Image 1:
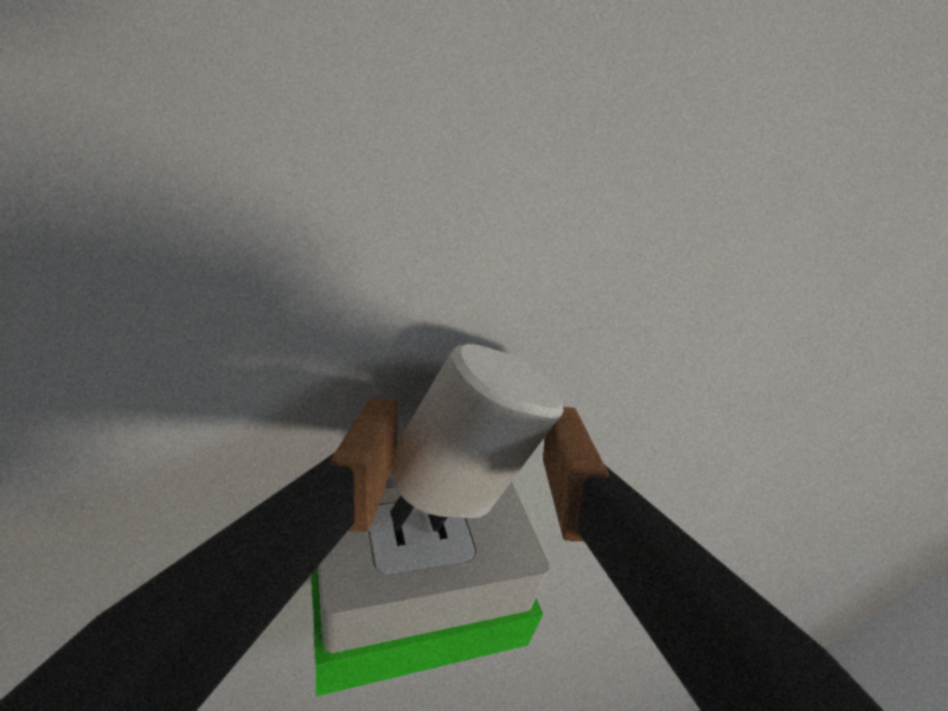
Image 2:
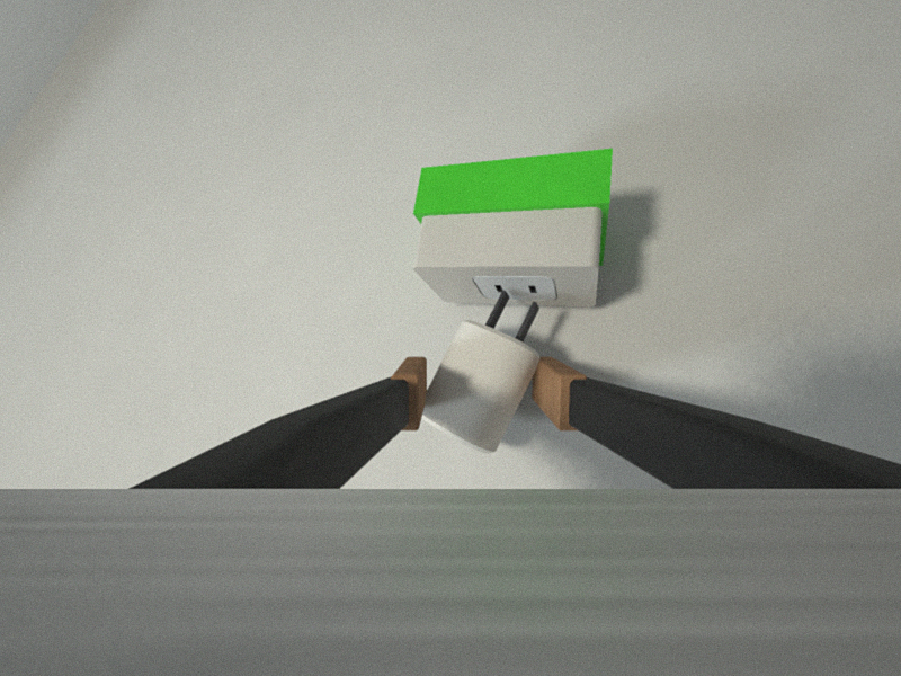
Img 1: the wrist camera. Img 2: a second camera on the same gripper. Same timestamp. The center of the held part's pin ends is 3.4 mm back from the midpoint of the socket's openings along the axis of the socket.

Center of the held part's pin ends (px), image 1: (413, 522)
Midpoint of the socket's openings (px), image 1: (420, 531)
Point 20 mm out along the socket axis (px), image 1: (429, 486)
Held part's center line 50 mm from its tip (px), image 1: (500, 393)
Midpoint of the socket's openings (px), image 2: (515, 289)
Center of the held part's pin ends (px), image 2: (521, 298)
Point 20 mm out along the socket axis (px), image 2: (510, 340)
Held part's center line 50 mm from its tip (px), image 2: (461, 418)
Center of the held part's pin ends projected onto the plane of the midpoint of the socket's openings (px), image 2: (522, 290)
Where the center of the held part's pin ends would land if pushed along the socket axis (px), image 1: (412, 529)
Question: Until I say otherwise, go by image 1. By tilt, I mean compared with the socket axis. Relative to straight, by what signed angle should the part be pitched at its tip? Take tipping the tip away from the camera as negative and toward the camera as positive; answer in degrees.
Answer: -8.5°
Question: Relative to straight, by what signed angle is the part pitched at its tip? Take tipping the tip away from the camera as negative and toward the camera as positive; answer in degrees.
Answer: +8.5°
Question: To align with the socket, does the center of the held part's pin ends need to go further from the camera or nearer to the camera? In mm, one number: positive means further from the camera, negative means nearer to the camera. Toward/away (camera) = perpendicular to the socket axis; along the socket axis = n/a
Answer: -0.2
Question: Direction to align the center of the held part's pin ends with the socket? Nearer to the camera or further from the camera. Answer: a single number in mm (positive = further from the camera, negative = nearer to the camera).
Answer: -0.2
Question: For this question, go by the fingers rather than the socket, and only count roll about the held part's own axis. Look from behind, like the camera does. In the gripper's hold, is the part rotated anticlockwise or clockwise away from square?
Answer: It's rotated anticlockwise by 24.5 degrees.
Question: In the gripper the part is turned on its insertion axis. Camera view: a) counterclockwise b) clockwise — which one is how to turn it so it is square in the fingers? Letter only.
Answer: b
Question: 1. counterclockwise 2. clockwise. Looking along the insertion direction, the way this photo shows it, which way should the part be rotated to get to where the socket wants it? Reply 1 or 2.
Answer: 2
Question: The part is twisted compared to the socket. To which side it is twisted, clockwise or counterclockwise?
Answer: Counterclockwise
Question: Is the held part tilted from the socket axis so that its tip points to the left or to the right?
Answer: Left
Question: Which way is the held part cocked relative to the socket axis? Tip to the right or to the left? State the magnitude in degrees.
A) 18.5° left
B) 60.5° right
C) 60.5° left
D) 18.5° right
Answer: A
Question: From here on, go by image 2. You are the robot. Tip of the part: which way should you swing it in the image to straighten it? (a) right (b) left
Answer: b
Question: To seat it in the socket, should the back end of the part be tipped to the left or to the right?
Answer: right
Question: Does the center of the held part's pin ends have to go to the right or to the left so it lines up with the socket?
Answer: Left
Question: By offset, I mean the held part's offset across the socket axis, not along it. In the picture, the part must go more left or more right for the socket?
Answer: More left
